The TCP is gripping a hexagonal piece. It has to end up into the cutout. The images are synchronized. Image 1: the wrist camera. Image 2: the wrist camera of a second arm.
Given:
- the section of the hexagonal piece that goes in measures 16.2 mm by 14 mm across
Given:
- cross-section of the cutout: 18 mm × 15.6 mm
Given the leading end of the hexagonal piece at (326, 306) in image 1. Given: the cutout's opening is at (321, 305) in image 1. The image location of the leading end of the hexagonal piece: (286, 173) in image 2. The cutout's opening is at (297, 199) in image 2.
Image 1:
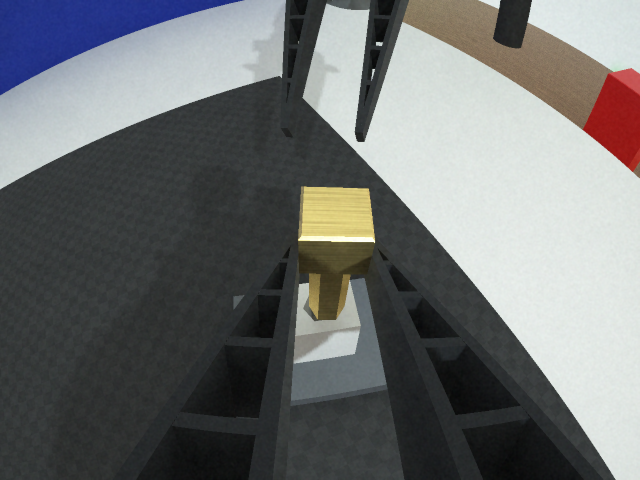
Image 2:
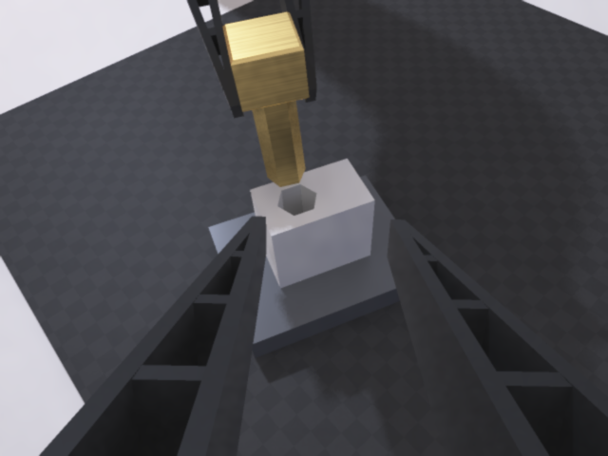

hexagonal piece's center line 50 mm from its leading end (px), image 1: (333, 237)
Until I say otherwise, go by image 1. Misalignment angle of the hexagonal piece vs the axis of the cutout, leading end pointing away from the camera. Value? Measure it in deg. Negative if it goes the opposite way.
-0.4
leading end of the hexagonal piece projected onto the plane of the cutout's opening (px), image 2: (288, 191)
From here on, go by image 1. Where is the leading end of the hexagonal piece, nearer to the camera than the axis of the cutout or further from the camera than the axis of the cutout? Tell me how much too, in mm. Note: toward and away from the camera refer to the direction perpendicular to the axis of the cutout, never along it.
nearer, 5.9 mm
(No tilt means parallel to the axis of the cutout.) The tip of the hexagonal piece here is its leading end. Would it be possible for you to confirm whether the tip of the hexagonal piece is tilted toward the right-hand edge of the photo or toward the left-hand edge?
It is tilted toward the left-hand edge.
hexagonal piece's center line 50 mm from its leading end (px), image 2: (267, 70)
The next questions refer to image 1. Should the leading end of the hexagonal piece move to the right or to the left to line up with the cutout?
left
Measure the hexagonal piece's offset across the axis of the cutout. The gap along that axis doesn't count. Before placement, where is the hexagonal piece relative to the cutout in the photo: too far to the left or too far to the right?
It's too far to the right.
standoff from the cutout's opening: 11.0 mm
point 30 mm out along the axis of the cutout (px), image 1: (320, 272)
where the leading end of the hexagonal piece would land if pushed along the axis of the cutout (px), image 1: (326, 316)
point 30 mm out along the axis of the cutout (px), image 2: (292, 147)
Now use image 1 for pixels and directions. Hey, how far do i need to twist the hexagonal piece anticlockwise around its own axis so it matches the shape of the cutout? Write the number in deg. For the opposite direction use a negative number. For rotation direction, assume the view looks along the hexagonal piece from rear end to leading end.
+9.5
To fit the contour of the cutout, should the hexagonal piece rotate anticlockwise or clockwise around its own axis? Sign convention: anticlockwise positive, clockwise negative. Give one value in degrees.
+9.5
